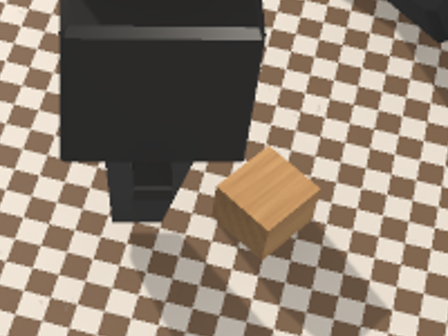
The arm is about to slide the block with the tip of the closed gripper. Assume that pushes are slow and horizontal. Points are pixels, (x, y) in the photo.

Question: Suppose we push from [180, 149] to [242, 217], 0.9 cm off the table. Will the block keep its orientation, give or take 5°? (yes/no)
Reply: no
